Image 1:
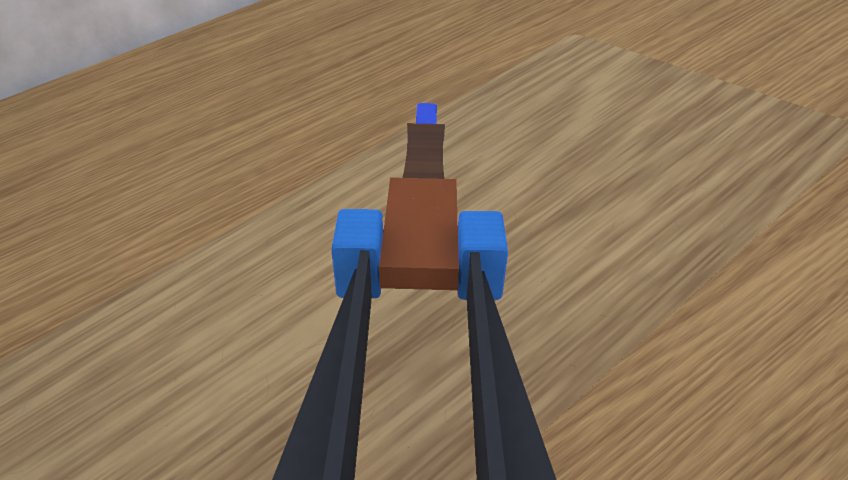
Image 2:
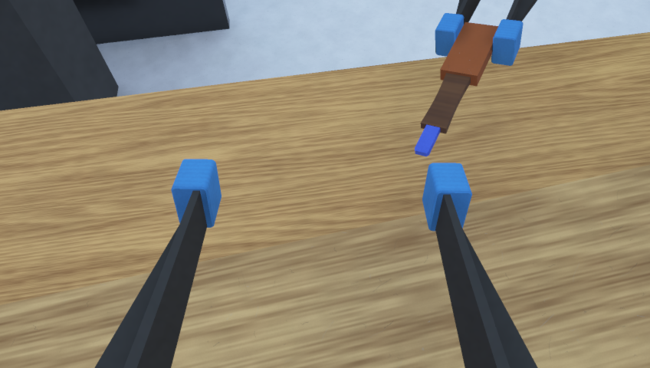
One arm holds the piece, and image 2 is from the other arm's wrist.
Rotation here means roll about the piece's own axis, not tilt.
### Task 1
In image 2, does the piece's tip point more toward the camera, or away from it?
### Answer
toward
